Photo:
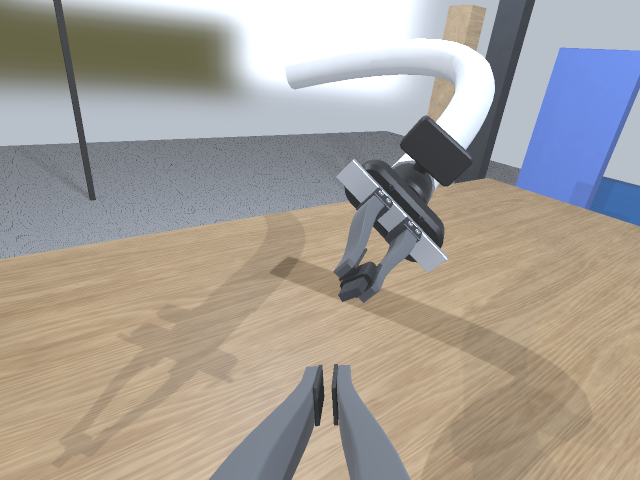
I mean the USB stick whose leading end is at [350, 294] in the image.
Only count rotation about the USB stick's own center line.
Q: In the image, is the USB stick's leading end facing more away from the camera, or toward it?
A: Toward
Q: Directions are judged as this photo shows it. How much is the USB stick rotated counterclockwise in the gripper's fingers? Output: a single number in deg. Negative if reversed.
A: -16
